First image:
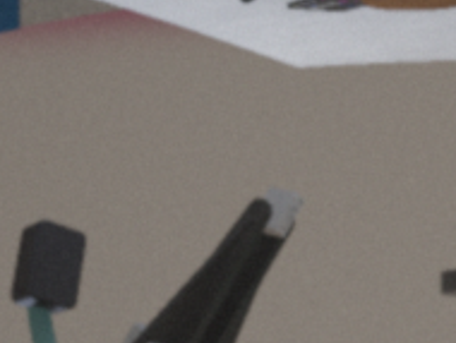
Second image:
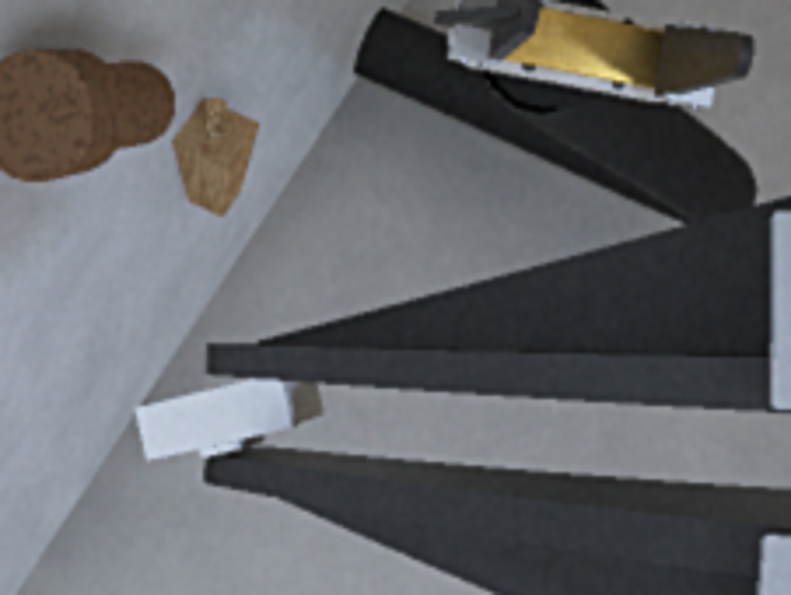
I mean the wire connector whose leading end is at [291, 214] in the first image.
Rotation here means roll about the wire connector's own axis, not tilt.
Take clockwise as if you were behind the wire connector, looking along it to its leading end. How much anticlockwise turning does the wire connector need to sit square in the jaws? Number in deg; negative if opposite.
-15.1
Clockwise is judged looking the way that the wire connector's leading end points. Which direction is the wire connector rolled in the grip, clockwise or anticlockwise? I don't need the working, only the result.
anticlockwise
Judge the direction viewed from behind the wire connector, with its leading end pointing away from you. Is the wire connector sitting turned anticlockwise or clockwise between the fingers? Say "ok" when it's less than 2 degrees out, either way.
anticlockwise
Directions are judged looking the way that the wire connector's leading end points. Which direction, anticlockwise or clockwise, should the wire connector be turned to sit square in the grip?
clockwise
